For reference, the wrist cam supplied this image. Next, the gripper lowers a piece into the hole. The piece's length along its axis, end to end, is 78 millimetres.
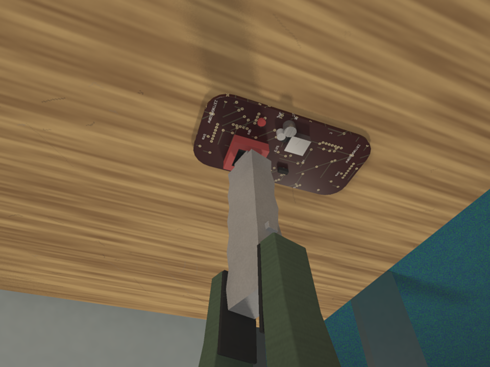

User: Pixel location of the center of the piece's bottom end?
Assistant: (248, 161)

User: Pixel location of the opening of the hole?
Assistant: (245, 160)

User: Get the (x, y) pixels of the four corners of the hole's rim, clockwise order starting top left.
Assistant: (239, 149), (259, 155), (251, 170), (232, 165)

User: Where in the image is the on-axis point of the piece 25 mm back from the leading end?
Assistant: (251, 194)

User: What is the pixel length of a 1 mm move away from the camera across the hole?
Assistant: 1.5

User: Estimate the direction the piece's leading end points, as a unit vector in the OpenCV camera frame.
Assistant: [-0.03, -0.65, 0.76]

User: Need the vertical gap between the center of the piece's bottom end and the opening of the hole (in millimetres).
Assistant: 2

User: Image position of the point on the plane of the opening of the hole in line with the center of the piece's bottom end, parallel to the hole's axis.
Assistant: (248, 159)

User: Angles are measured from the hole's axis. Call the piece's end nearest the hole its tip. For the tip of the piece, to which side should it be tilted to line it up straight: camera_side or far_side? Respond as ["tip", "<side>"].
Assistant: ["tip", "camera_side"]

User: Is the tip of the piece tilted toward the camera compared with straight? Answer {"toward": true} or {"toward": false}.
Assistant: {"toward": false}

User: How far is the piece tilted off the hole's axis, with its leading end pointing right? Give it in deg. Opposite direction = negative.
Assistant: -1

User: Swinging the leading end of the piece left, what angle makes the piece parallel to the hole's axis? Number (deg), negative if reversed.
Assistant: -1

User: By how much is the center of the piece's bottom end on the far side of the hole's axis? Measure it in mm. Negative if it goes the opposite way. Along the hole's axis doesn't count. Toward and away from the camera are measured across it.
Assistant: -1

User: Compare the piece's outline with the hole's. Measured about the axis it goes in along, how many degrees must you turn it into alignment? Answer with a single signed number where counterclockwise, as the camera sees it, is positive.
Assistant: +17 degrees

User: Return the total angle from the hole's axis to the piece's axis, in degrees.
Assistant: 3
